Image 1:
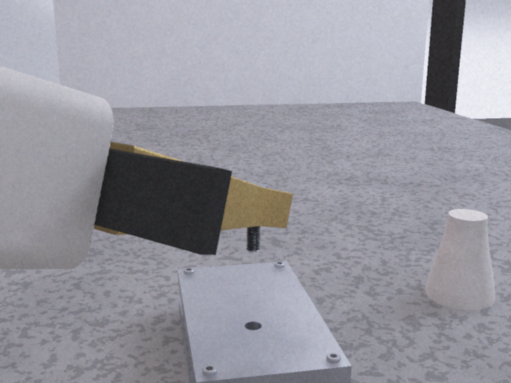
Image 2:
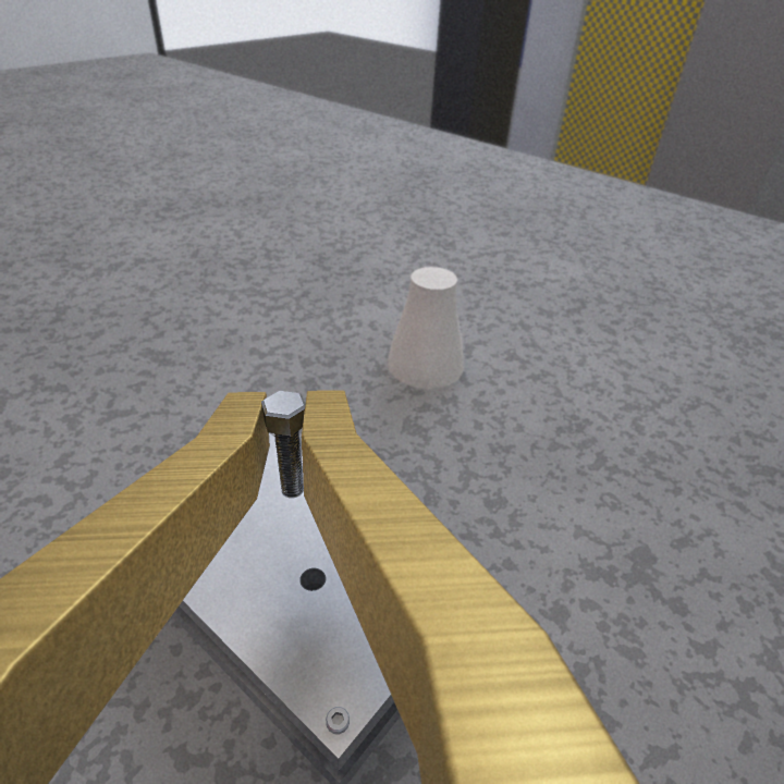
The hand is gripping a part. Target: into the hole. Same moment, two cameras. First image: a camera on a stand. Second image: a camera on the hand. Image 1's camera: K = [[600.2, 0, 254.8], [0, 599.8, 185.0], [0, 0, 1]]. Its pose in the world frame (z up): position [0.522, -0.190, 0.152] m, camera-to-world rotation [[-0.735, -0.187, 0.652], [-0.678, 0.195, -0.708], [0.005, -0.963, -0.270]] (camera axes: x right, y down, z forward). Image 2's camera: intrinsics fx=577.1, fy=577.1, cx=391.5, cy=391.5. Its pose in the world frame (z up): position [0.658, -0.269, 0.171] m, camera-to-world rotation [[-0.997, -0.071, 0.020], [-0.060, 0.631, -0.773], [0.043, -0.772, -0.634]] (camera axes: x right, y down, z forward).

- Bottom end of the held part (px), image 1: (253, 250)
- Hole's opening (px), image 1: (253, 325)
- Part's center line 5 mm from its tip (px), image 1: (253, 238)
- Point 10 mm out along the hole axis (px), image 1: (253, 304)
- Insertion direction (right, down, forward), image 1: [-0.01, 0.96, 0.27]
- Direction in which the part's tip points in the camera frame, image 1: [-0.02, 0.97, 0.23]
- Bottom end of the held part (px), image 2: (292, 490)
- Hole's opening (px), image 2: (312, 579)
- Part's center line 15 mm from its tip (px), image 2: (288, 446)
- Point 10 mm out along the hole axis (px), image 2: (311, 558)
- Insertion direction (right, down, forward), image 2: [-0.04, 0.77, 0.63]
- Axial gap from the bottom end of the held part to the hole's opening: 32.5 mm
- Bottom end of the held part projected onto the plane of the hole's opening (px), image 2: (300, 564)
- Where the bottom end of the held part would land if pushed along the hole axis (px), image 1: (252, 318)

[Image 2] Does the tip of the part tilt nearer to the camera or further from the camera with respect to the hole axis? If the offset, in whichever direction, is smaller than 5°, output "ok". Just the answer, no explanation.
ok

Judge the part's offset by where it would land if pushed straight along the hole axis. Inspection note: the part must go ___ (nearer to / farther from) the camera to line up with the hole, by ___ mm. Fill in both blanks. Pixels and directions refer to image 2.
Nearer to, 5.6 mm

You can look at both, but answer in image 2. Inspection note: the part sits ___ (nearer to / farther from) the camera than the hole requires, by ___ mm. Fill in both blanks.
Farther from, 5.6 mm
